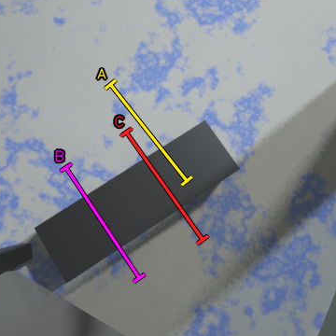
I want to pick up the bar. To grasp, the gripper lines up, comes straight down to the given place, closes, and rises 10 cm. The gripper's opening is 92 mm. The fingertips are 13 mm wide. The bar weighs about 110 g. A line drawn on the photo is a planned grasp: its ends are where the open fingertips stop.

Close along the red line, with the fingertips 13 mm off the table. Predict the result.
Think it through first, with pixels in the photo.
Open fingertips: (126, 132) and (202, 239)
Way in: clear.
The fingers overlap it by 8 mm from their tips.
Width at the pads: 41 mm
Once gripped, the pads press on it head-on.
Weight: about 110 g
Center of mass: (137, 198), 20 mm horizontally from the middle of where it's gripped
The pads can hold that.
Answer: It's held firmly, and lifts cleanly.
